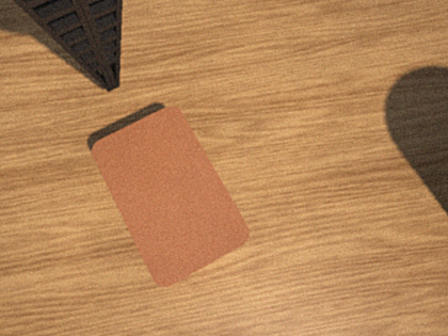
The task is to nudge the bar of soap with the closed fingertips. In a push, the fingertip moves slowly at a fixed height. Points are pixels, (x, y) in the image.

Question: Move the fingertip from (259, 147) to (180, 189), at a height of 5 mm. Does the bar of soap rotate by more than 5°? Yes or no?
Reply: No
